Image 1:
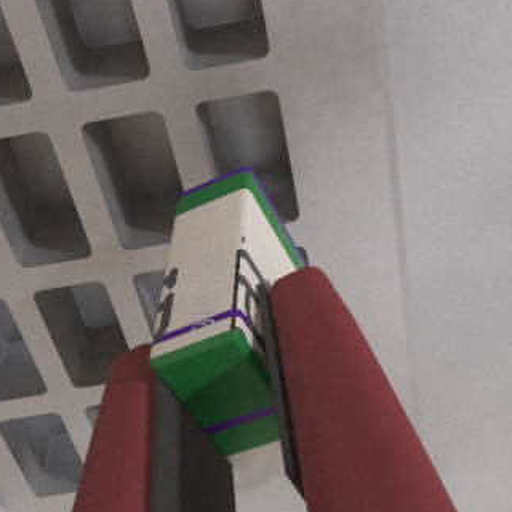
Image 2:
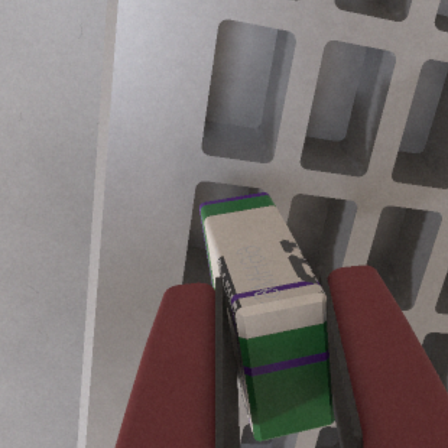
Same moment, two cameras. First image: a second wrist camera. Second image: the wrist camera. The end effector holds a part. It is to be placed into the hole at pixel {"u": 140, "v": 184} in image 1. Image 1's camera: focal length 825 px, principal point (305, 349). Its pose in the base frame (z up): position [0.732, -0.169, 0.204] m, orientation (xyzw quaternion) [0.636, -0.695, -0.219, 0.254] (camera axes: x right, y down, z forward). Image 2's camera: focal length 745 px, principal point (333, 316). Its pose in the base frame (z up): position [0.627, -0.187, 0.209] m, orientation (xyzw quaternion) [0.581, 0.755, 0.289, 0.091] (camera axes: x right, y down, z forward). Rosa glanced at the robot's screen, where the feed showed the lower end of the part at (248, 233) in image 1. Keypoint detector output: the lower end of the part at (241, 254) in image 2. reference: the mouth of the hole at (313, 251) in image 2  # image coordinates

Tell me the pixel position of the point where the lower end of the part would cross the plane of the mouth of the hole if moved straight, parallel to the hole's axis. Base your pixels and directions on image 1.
(246, 192)
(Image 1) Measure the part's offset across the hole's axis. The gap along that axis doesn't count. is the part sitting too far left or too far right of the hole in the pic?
too far right
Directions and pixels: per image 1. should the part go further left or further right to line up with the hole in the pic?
further left
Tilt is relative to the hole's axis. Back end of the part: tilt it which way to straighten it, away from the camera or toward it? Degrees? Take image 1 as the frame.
Toward the camera, 4°
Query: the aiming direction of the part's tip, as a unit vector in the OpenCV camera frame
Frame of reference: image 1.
[-0.01, -0.68, 0.74]
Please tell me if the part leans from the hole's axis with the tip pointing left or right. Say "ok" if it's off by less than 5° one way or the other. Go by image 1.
ok
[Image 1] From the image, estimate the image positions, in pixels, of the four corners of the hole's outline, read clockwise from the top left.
(77, 124), (161, 109), (197, 238), (122, 251)
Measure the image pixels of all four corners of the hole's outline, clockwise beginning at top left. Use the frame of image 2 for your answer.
(293, 192), (359, 201), (332, 304), (270, 298)
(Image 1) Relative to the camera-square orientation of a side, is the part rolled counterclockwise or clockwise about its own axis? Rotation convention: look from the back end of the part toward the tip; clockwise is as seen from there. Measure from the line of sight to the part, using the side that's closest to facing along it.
Counterclockwise
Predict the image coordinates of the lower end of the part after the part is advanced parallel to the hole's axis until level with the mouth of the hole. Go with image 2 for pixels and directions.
(234, 220)
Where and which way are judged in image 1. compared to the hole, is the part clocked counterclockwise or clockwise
counterclockwise
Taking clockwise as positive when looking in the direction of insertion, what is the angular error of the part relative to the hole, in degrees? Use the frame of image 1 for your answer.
-16°
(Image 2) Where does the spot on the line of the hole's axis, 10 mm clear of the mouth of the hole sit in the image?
(325, 281)
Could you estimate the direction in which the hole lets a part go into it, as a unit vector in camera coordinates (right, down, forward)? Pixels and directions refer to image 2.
[-0.20, -0.54, 0.82]
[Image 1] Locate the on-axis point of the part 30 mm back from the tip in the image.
(237, 399)
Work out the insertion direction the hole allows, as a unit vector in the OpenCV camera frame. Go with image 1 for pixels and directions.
[-0.07, -0.63, 0.78]
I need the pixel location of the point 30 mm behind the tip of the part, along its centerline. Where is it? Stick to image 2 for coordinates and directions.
(287, 366)
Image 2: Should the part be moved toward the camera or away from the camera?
away from the camera
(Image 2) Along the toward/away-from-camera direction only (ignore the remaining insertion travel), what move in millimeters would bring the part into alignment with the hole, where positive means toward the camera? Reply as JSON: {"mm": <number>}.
{"mm": -9.7}
